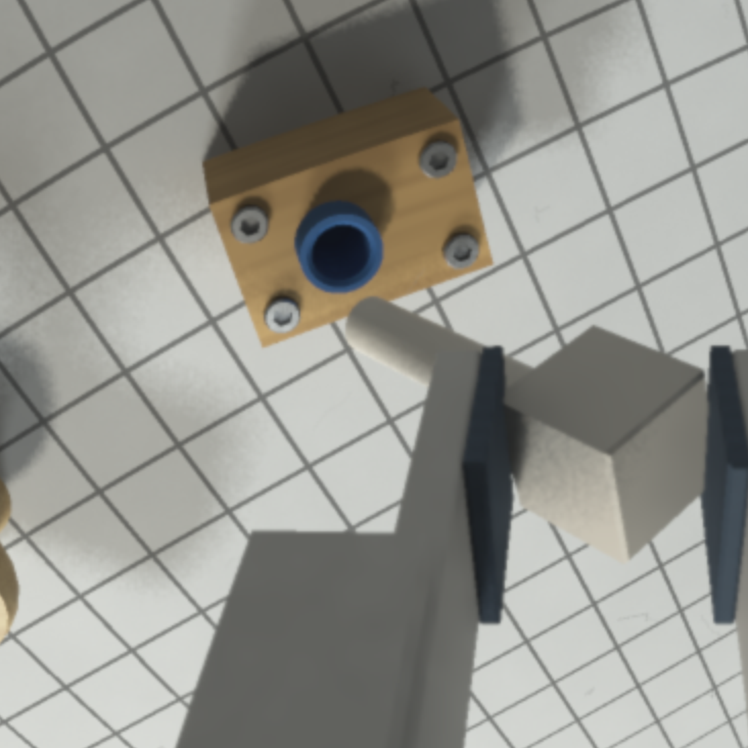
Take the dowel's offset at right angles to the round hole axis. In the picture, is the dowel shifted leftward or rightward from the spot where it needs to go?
It's shifted leftward.
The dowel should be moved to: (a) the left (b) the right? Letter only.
b
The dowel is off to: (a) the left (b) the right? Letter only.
a
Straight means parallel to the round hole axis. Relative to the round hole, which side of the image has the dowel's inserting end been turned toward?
Left
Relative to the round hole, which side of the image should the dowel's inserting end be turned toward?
Right
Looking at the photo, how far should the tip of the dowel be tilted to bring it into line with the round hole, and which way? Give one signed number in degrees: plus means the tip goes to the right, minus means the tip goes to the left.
24.2°
